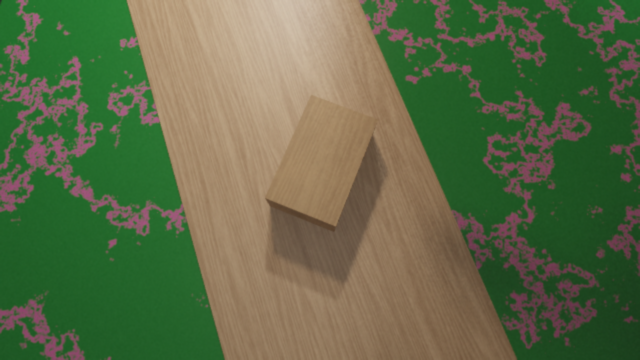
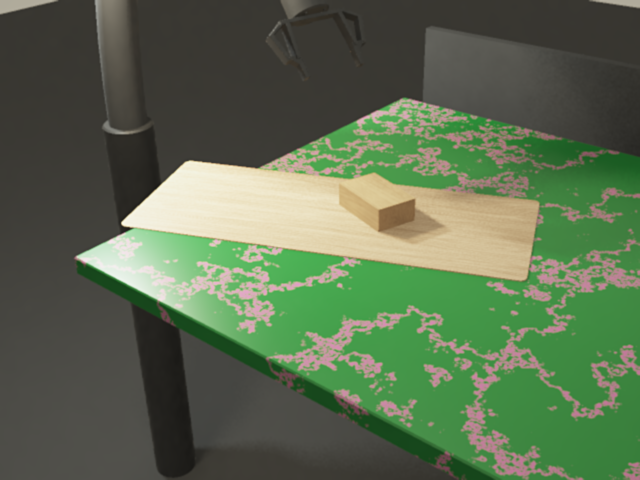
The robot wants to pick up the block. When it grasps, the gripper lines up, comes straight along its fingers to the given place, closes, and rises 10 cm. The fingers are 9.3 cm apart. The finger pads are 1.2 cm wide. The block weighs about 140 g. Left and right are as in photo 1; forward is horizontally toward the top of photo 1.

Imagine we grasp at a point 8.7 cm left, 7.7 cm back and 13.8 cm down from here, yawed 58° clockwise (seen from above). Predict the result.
A finger hits the block on the way in.
